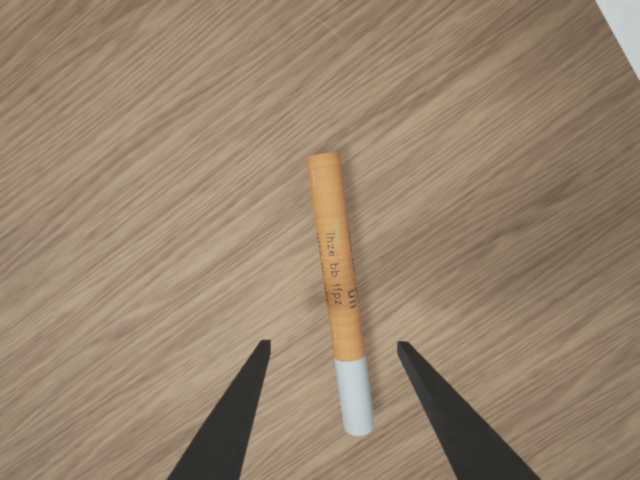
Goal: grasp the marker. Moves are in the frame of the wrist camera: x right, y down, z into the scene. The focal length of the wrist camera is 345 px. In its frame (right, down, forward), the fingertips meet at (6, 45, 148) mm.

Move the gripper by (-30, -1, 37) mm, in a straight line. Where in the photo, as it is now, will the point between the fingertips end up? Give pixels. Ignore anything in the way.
(275, 322)

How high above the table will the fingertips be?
-3 mm

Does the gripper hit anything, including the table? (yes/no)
yes
